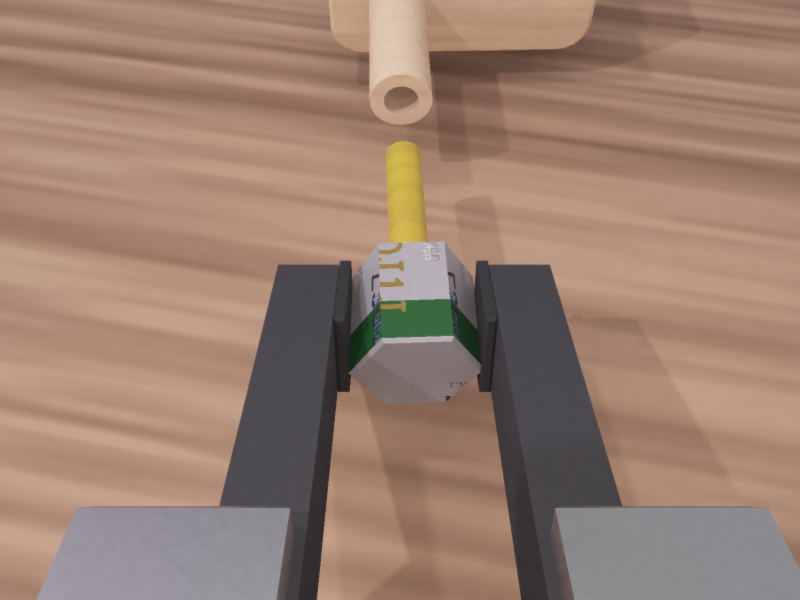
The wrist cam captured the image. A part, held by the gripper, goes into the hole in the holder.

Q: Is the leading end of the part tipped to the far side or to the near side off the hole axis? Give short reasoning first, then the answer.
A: Leading end at (403, 153)
30 mm back along its center line: (411, 290)
If it were straight, that would be at (409, 296)
The difference has a component of 5.4 px to the near side
At about 3.99 px/mm, that's 5.4 / 3.99 = 1.4 mm
Its rear end leans asin(1.4 / 30) = 3° that way, so its leading end points to the far side
Final answer: Far side

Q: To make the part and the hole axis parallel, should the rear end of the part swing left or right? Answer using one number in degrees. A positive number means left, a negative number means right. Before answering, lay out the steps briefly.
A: Leading end at (403, 153)
30 mm back along its center line: (411, 290)
If it were straight, that would be at (409, 296)
The difference has a component of 2.7 px right
At about 6.81 px/mm, that's 2.7 / 6.81 = 0.4 mm
Its rear end leans asin(0.4 / 30) = 1° that way, so its leading end points left
Final answer: 1

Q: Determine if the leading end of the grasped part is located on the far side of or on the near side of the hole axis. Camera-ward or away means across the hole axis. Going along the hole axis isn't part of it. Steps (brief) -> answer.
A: Leading end at (403, 153), hole at (401, 100)
Gap along the axis ≈ 11.7 mm
Pushed straight in, it lands at (401, 108)
Its miss has a component of 7.5 px to the far side
Scale that way ≈ 4.43 px/mm
Offset = 7.5 / 4.43 = 1.7 mm
Final answer: Far side
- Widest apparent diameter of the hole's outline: 35 px
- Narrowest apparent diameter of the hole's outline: 27 px
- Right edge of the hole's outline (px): (418, 99)
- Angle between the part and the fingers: 17°
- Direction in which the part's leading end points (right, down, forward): [-0.04, -0.79, 0.62]
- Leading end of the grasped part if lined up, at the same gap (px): (403, 146)
